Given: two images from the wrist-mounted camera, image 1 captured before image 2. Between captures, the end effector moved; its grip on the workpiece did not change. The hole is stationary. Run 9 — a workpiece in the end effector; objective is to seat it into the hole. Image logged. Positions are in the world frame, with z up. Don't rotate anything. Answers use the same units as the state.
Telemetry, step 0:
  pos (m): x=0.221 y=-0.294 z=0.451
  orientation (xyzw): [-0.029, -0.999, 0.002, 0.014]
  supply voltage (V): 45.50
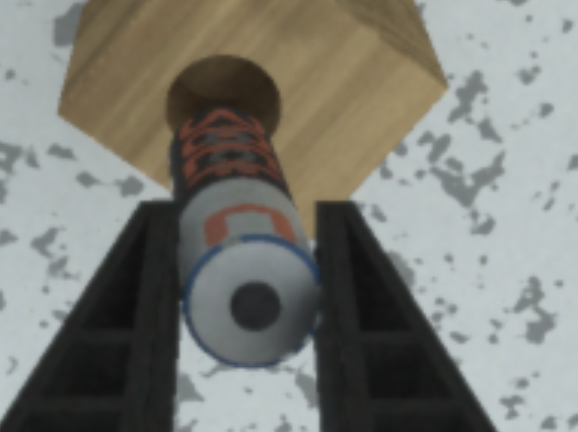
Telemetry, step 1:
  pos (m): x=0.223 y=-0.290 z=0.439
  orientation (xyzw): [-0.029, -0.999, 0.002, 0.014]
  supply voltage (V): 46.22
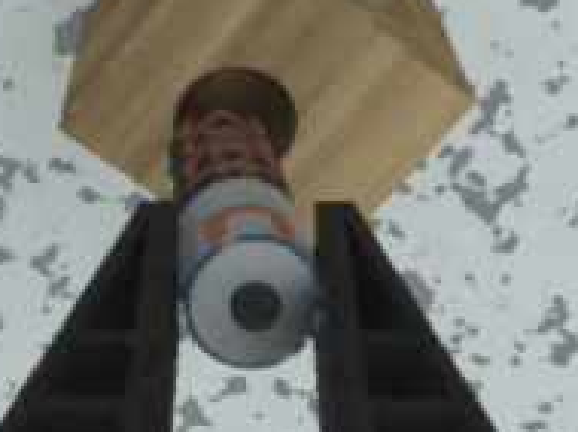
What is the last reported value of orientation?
[-0.029, -0.999, 0.002, 0.014]
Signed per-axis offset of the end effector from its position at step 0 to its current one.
x=0.002 y=0.004 z=-0.012
